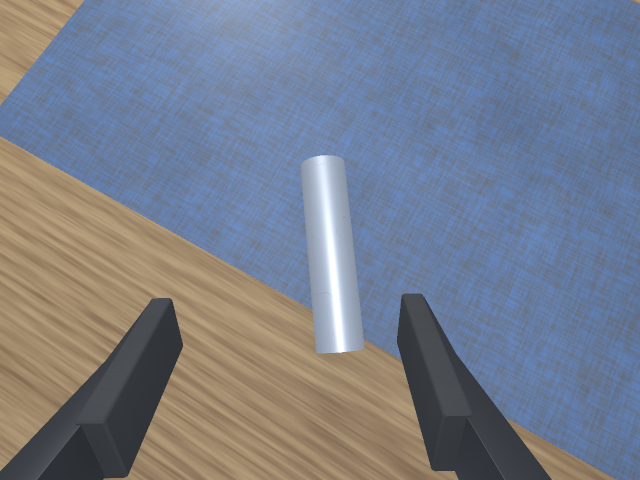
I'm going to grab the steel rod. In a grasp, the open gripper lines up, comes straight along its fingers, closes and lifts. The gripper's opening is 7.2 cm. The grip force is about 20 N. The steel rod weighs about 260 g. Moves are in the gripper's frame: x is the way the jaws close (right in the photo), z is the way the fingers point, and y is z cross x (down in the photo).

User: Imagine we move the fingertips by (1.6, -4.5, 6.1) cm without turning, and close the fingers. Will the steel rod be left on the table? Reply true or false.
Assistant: true
